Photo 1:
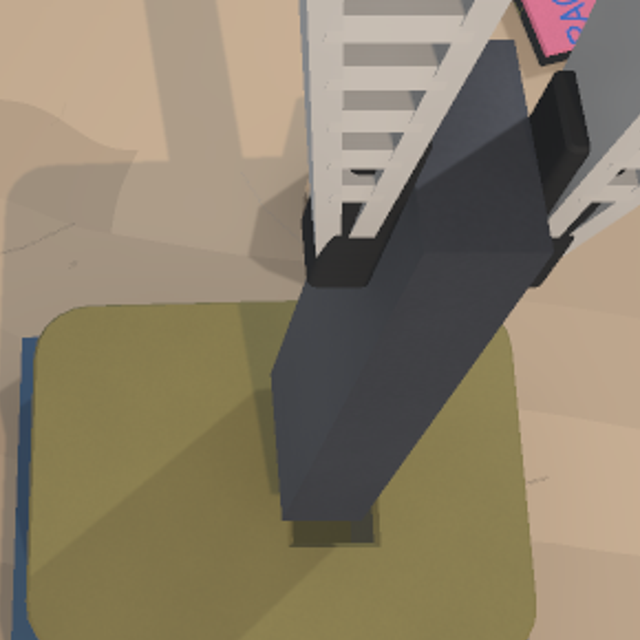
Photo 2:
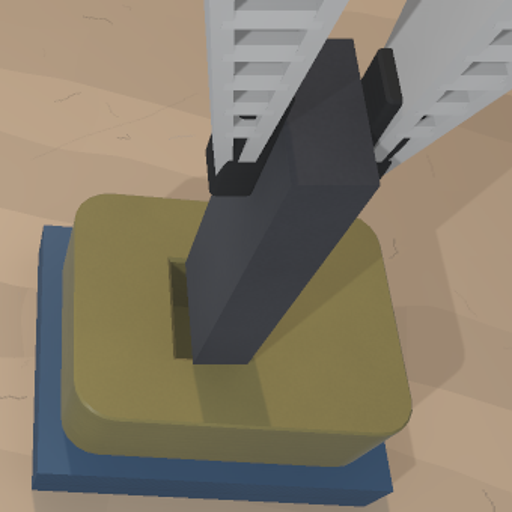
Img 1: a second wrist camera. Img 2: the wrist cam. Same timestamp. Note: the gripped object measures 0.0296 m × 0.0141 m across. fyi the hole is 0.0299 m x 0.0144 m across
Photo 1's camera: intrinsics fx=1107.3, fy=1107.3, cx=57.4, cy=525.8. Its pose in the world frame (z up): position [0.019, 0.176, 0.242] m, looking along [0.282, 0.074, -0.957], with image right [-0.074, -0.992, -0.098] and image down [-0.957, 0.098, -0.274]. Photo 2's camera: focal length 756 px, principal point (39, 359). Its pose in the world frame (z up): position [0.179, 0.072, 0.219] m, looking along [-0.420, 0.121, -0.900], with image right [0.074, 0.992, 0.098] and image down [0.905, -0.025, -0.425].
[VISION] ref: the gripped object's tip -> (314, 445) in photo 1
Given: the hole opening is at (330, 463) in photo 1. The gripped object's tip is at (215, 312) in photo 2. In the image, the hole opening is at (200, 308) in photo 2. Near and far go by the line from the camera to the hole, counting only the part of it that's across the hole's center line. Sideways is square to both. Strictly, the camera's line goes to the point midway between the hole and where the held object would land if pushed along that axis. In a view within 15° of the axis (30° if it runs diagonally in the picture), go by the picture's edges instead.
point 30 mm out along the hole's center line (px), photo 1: (356, 401)
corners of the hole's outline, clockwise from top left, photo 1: (288, 389), (366, 388), (374, 541), (293, 542)
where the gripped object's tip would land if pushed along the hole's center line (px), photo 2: (212, 317)
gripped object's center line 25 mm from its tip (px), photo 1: (348, 380)
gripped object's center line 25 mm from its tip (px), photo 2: (238, 268)
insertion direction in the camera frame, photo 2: [-0.10, 0.43, 0.90]
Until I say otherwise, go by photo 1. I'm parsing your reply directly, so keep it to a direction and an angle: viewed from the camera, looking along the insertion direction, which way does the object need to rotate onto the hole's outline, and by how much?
clockwise 1.6°
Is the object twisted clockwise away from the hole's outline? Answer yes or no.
No
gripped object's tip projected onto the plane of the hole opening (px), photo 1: (312, 450)
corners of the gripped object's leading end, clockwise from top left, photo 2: (185, 263), (236, 263), (247, 364), (193, 364)
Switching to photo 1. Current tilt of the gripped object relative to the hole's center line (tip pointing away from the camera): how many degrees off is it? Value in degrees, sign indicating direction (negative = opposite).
-6.5
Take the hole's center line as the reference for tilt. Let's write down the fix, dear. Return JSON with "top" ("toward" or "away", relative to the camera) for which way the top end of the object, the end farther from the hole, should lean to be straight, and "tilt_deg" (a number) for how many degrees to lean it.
{"top": "toward", "tilt_deg": 6.5}
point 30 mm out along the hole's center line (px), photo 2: (237, 246)
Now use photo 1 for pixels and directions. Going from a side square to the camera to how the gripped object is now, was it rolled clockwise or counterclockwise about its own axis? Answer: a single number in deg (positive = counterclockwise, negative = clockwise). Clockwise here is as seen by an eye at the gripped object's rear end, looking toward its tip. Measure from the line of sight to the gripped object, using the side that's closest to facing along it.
28.9
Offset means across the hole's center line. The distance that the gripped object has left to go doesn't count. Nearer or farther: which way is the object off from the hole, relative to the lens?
Farther
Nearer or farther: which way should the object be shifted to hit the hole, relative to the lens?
Nearer
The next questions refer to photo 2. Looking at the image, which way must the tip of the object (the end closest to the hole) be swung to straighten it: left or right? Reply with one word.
left
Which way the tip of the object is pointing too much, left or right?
It points too much to the right.
